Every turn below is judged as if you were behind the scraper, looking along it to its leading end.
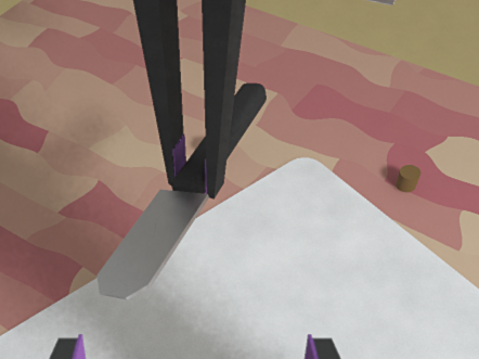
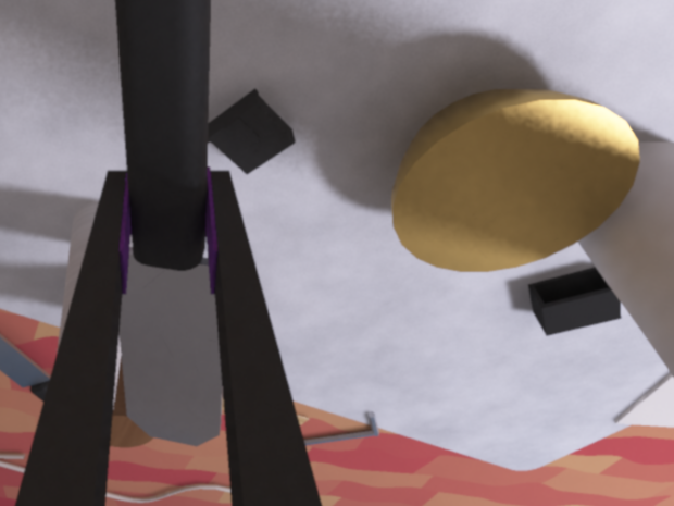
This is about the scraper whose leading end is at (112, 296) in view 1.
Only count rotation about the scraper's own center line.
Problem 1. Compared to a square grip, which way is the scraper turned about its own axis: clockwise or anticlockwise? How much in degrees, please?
Clockwise, 13 deg
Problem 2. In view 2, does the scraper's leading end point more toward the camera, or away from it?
Away
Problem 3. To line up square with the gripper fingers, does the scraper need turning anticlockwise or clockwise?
Anticlockwise
